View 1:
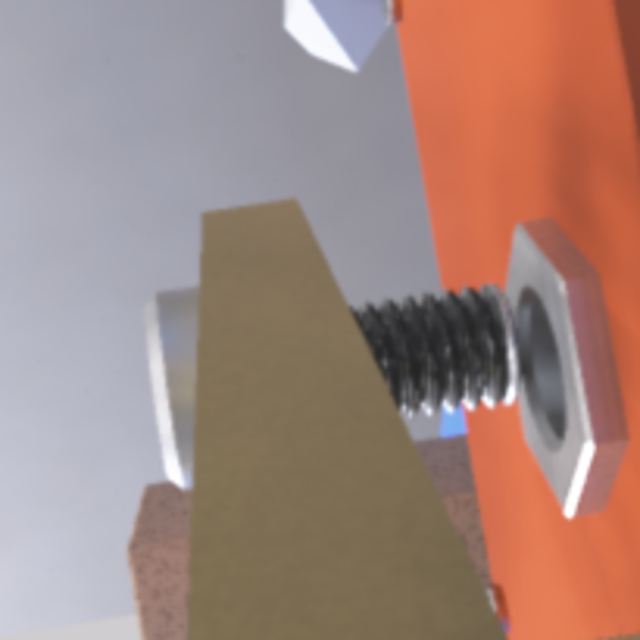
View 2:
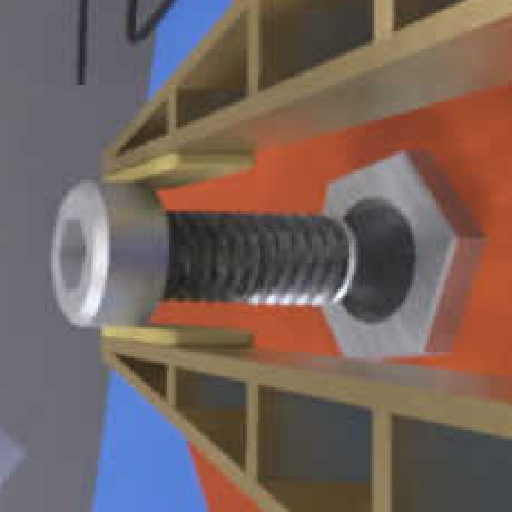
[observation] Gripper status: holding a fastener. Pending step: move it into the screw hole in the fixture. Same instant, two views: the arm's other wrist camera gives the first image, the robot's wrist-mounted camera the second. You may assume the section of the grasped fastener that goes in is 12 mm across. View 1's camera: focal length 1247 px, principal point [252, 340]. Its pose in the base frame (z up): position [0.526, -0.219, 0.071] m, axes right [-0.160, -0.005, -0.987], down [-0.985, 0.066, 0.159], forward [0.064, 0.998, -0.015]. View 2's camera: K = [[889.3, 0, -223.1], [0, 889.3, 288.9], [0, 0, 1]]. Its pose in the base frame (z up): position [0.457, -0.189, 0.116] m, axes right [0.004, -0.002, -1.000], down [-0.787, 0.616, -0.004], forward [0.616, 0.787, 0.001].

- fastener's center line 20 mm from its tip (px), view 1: [294, 372]
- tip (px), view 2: [330, 260]
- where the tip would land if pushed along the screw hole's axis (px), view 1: [525, 339]

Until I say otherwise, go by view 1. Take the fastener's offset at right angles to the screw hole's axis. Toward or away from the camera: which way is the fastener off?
Away from the camera

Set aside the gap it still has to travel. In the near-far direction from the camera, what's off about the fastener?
It's too far from the camera.
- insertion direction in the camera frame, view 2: [1.00, 0.00, 0.00]
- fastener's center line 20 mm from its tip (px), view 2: [173, 256]
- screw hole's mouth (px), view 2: [370, 260]
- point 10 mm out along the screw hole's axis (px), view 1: [432, 386]
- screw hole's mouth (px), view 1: [540, 369]
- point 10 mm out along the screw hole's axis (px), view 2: [288, 260]

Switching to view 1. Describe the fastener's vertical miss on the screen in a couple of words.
Too far up
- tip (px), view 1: [504, 343]

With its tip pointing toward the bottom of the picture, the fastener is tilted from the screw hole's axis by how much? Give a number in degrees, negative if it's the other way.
+1
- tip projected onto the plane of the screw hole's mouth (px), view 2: [346, 260]

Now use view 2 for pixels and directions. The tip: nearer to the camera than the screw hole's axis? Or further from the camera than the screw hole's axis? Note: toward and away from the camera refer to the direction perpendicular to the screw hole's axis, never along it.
further
